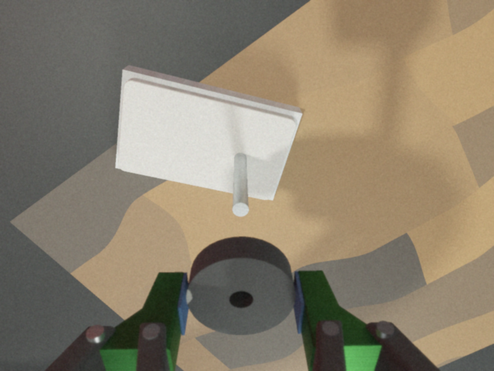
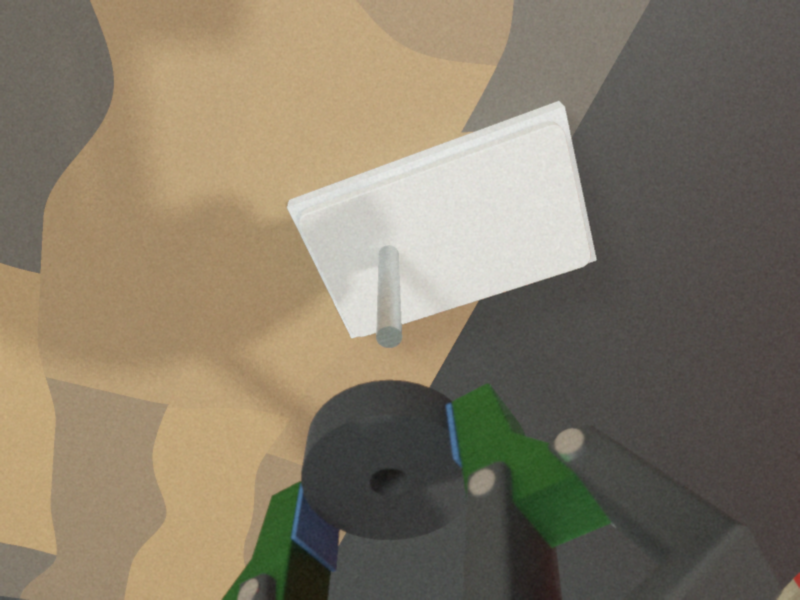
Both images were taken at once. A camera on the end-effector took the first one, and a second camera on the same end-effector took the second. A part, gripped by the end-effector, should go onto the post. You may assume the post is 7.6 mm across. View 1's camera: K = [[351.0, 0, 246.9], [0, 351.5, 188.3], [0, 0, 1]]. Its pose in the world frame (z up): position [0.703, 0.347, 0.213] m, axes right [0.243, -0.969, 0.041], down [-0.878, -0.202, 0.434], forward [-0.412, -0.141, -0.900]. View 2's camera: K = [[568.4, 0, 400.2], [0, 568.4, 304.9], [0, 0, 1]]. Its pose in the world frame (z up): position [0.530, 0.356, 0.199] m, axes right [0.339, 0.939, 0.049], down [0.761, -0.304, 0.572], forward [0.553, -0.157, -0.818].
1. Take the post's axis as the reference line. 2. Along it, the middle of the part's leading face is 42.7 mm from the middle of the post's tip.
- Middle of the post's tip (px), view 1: x=240, y=209
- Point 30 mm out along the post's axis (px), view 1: x=240, y=252
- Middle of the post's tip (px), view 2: x=389, y=337
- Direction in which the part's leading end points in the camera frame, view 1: [-0.02, -0.51, 0.86]
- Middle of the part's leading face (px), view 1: x=241, y=275
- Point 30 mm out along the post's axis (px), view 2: x=389, y=406
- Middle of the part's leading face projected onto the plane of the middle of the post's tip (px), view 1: x=240, y=209
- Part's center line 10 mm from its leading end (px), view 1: x=241, y=297
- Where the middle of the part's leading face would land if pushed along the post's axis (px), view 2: x=389, y=337
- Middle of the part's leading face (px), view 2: x=389, y=443
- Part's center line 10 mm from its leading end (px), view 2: x=389, y=478
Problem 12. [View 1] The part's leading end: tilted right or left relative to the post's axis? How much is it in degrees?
0°
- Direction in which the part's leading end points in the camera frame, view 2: [-0.02, -0.51, 0.86]
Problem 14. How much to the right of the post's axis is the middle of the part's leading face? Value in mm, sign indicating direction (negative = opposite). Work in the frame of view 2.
0.0
